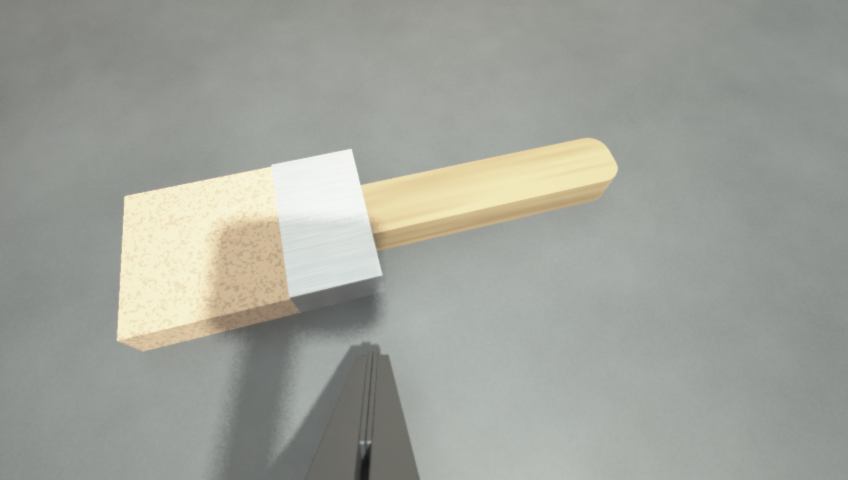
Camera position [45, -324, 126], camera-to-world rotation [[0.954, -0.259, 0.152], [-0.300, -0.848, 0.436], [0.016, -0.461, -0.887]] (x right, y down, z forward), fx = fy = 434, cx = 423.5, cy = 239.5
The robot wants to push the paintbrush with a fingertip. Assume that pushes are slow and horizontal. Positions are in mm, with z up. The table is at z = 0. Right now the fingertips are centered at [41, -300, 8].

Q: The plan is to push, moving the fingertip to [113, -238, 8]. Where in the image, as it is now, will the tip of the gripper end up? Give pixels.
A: [531, 135]

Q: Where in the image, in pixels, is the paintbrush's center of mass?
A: [345, 223]

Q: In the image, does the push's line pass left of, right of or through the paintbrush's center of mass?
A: Right of it

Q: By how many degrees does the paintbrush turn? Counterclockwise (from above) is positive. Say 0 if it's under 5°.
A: 16
